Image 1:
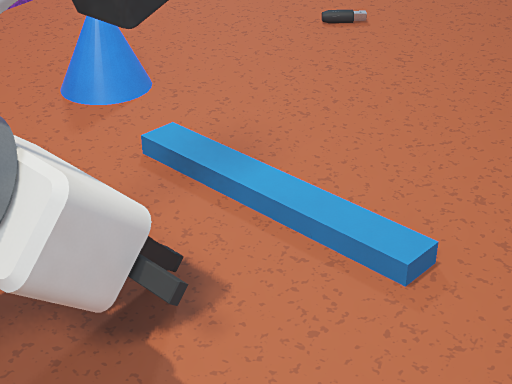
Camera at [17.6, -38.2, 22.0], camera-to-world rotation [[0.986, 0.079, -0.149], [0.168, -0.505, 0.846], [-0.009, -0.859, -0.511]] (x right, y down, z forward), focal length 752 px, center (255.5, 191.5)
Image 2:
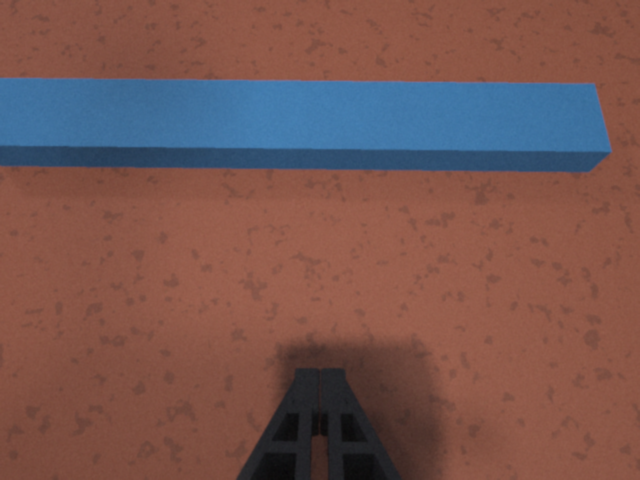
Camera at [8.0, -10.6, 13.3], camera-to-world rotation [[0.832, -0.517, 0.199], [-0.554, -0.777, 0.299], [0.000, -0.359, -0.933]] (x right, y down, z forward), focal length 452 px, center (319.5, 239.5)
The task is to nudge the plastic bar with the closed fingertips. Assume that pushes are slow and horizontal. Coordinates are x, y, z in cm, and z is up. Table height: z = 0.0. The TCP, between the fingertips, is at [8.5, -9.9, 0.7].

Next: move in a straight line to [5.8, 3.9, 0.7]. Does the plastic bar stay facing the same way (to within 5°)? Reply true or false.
false

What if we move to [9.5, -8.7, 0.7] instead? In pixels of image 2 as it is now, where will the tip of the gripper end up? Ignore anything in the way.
[328, 322]

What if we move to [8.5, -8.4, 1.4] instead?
[288, 327]
